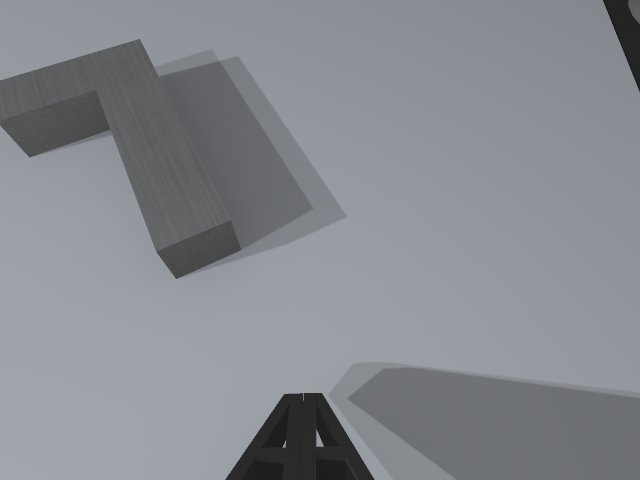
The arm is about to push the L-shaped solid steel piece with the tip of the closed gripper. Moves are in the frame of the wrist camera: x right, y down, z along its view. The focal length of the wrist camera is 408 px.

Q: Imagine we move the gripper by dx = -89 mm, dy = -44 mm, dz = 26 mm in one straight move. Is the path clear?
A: Yes

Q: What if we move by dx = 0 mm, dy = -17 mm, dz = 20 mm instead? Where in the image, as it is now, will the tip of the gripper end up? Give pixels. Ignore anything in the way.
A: [306, 315]

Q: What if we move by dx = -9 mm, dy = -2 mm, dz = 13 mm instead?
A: [270, 377]

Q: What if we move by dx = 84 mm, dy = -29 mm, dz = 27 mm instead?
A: [586, 271]
